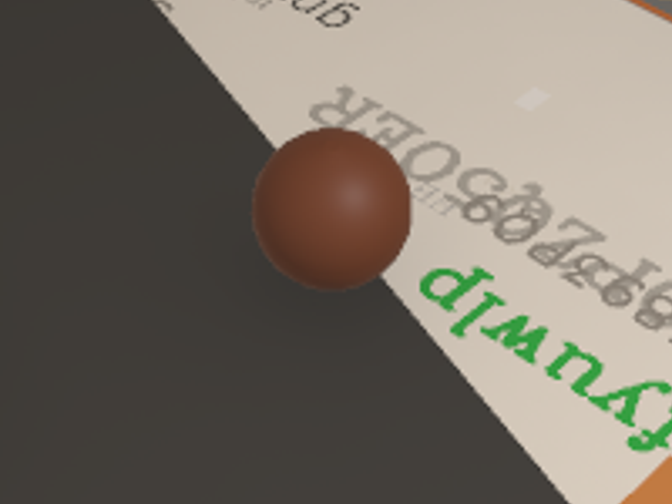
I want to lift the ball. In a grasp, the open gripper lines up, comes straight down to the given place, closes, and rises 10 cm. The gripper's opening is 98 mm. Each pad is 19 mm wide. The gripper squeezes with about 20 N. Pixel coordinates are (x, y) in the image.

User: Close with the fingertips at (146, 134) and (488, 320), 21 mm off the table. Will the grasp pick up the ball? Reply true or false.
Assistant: true
